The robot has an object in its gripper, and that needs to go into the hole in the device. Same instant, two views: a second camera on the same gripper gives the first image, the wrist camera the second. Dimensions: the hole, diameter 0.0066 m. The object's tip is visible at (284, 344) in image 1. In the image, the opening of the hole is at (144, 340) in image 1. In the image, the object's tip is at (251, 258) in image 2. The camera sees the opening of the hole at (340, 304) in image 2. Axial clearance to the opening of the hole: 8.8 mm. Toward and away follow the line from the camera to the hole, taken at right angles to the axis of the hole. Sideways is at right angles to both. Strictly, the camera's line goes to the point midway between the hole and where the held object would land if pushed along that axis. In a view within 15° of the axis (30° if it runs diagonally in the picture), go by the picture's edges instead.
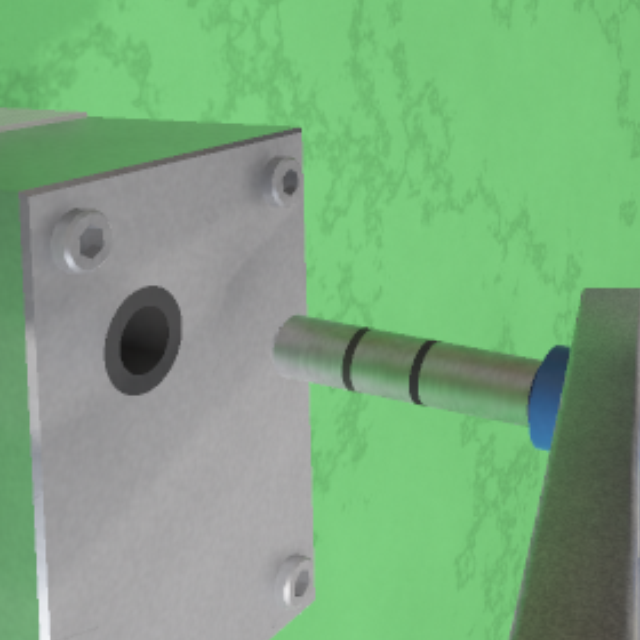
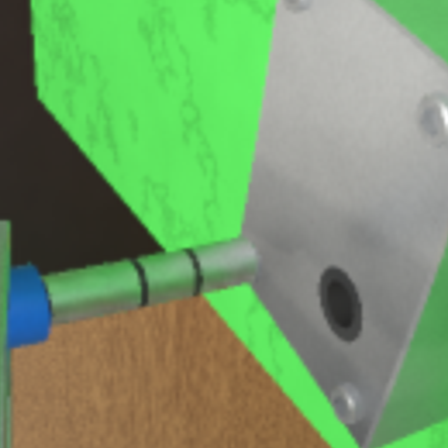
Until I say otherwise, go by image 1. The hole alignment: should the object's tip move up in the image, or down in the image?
down
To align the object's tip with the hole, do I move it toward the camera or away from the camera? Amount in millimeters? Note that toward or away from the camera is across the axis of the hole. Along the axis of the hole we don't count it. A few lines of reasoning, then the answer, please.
Image 1: leading end at (284, 344), hole at (144, 340)
Image 2: leading end at (251, 258), hole at (340, 304)
Let g be the gap along the axis, d the offset away from image 1's camera, and s the offset downward in image 1
s ≈ -1.2 mm
In image 1 it looks 13.2 mm out along the axis: 0.77 g + 0.64 d = 13.2
In image 2 it looks -9.5 mm across the axis (down is positive): -0.97 d - 0.26 s = -9.5
Solving: g = 8.7 mm, d = 10.1 mm
=> toward, 10.1 mm
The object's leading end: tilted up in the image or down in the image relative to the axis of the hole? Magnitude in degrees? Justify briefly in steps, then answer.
Leading end at (284, 344)
30 mm back along its center line: (550, 396)
If it were straight, that would be at (551, 374)
The difference has a component of 22.3 px down in the image
At about 10.84 px/mm, that's 22.3 / 10.84 = 2.1 mm
Its rear end leans asin(2.1 / 30) = 4° that way, so its leading end points up in the image
=> up, 4°
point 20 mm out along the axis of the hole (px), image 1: (321, 360)
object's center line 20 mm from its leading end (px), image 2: (112, 288)
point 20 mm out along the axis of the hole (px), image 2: (204, 346)
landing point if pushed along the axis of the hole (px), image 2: (307, 242)
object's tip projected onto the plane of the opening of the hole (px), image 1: (213, 336)
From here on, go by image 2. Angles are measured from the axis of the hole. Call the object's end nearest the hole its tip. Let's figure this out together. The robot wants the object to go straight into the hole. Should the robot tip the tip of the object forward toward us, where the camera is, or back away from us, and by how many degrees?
Forward toward us, 3 degrees.
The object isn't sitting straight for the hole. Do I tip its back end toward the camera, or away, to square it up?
Away
